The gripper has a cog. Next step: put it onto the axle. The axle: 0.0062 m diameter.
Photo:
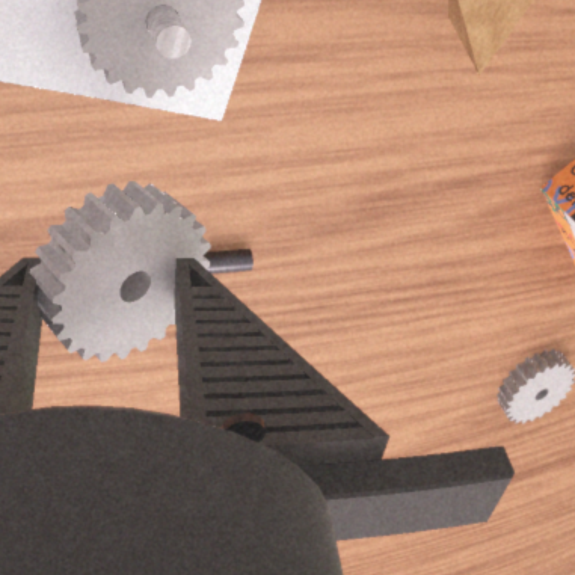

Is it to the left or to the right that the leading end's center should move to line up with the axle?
right
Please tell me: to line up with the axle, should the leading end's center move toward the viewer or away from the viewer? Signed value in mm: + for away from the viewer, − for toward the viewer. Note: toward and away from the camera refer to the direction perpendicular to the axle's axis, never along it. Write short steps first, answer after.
Leading end at (109, 261), axle at (173, 42)
Gap along the axis ≈ 13.2 mm
Pushed straight on, it lands at (102, 221)
Its miss has a component of 152.1 px away from the viewer
Scale that way ≈ 4.67 px/mm
Offset = 152.1 / 4.67 = 32.6 mm
Answer: -32.6
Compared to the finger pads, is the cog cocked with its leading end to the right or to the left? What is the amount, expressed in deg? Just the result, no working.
32° left
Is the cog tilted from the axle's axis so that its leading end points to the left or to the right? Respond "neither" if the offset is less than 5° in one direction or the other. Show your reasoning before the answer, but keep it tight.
Leading end at (109, 261)
10 mm back along its center line: (138, 289)
If it were straight, that would be at (115, 295)
The difference has a component of 22.8 px to the right
At about 5.72 px/mm, that's 22.8 / 5.72 = 4.0 mm
Its tail end leans asin(4.0 / 10) = 24° that way, so its leading end points to the left
Answer: left
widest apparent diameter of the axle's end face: 35 px
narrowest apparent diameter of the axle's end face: 32 px
